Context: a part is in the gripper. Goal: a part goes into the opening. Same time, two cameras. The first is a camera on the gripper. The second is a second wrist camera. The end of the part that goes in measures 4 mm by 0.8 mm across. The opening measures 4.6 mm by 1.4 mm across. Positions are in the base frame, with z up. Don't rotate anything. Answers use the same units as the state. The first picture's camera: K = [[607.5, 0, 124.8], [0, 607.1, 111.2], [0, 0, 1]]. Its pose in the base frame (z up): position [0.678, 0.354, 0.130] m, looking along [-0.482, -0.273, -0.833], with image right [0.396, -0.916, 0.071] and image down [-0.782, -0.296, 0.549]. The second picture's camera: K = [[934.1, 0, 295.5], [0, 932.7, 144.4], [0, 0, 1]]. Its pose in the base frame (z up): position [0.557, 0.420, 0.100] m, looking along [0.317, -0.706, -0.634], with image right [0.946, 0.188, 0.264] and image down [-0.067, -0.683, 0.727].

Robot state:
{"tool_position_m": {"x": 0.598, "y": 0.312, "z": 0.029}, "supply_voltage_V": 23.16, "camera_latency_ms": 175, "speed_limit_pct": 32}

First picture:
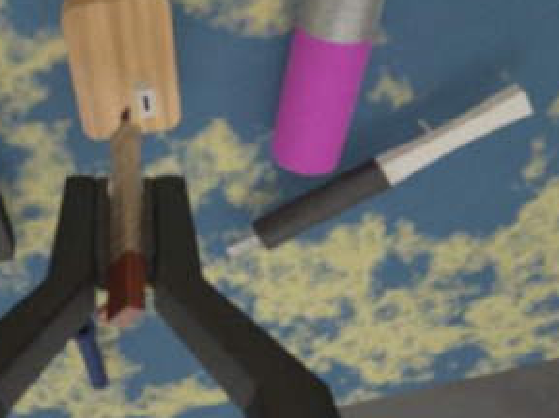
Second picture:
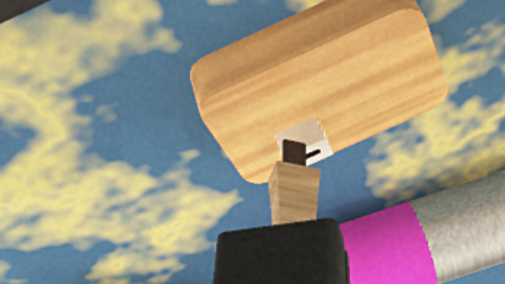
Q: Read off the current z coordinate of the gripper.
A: 0.029
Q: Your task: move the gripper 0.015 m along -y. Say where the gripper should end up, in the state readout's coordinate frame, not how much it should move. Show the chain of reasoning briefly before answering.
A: Now at {"x": 0.598, "y": 0.312, "z": 0.029}
Move by {"x": 0.000, "y": -0.015, "z": 0.000}
x: 0.598 + 0.000 = 0.598
y: 0.312 - 0.015 = 0.297
z: 0.029 + 0.000 = 0.029
Final answer: {"x": 0.598, "y": 0.297, "z": 0.029}
